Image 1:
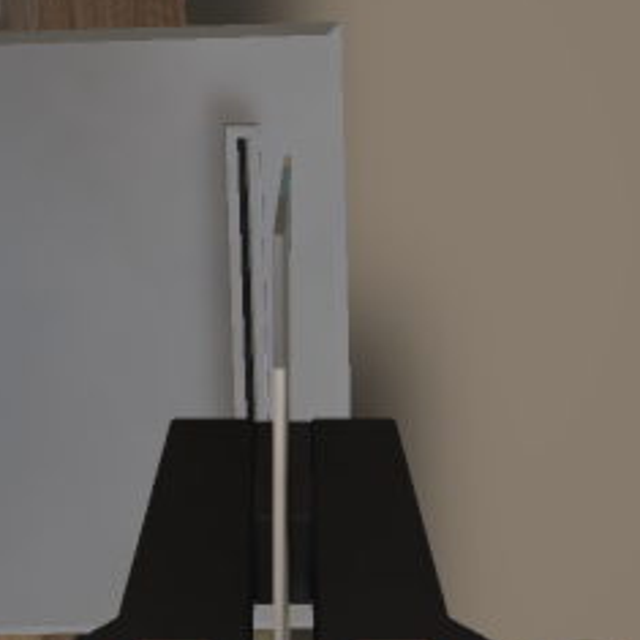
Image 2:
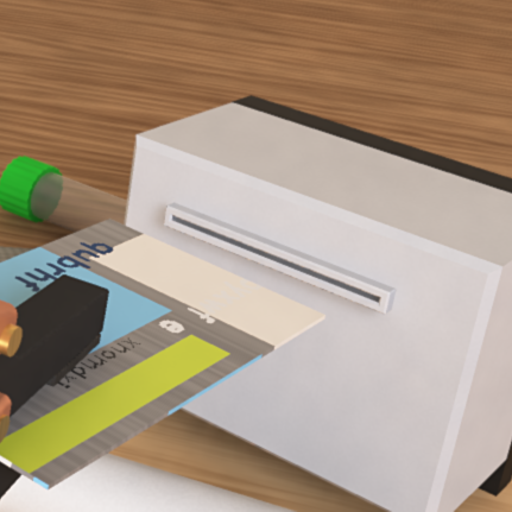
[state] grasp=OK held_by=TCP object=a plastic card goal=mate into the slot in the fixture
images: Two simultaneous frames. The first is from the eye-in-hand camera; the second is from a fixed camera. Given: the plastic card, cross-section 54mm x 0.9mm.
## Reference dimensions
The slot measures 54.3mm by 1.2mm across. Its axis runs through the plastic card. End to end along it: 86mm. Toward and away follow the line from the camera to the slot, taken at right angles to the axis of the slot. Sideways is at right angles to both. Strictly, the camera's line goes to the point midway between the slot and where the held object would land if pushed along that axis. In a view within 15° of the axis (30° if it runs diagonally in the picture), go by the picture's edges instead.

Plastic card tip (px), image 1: [287, 360]
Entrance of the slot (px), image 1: [247, 321]
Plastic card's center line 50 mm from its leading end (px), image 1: [283, 458]
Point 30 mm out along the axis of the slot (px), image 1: [239, 361]
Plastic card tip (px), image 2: [211, 265]
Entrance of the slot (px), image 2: [269, 257]
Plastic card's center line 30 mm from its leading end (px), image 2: [126, 307]
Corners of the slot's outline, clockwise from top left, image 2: [174, 217], [374, 296], [373, 301], [174, 222]
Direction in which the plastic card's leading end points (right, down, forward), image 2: [0.64, -0.25, 0.72]
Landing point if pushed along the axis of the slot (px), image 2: [276, 233]
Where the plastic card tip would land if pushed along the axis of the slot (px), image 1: [289, 325]
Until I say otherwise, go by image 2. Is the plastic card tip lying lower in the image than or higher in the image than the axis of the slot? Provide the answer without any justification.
Higher
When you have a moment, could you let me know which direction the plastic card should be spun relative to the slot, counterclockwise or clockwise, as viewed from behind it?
Counterclockwise
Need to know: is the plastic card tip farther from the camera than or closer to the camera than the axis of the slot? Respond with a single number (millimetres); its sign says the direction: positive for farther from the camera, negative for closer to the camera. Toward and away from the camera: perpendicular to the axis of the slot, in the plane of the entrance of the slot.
-4.8
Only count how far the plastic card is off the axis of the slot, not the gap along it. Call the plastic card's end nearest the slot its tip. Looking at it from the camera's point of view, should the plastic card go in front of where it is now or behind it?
behind
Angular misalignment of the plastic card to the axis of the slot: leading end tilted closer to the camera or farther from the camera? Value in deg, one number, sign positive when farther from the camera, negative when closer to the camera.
0
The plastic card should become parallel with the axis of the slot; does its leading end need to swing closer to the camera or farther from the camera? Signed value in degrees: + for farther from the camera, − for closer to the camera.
0
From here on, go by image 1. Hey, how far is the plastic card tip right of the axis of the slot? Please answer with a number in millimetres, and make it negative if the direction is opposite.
6.2
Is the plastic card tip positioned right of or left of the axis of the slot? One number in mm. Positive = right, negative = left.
6.2
